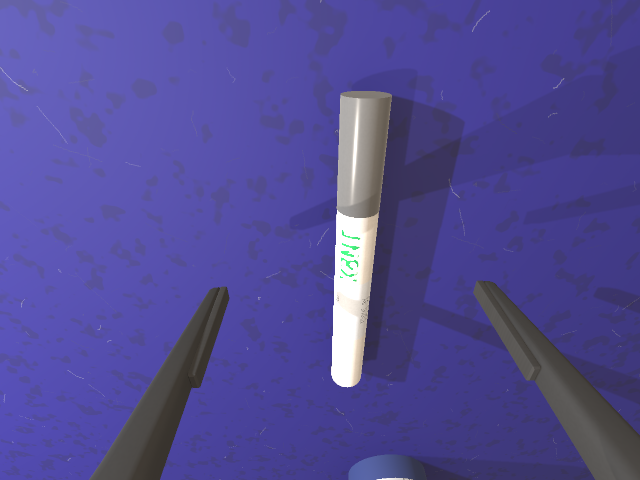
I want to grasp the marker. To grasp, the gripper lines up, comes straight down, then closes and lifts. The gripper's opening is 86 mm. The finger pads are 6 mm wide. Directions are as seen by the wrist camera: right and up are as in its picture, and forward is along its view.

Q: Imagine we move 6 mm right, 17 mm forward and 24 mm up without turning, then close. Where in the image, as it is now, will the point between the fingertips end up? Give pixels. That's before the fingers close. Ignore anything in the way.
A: (361, 224)

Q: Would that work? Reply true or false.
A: true

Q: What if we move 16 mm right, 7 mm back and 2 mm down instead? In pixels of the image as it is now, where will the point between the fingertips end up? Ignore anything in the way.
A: (401, 297)

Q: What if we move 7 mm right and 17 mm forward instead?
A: (365, 282)
